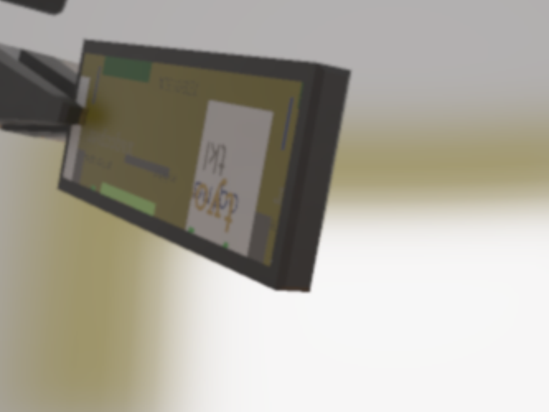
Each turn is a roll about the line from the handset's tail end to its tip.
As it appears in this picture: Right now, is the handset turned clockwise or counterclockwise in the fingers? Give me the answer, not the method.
Counterclockwise
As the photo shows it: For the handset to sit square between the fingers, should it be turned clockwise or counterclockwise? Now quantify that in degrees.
Clockwise, 4 degrees
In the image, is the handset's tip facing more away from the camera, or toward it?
Toward
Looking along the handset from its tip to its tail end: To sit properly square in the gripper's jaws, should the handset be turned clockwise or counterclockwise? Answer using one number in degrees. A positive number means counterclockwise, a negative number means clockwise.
-4
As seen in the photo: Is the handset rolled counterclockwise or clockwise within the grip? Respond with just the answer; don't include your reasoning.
Counterclockwise
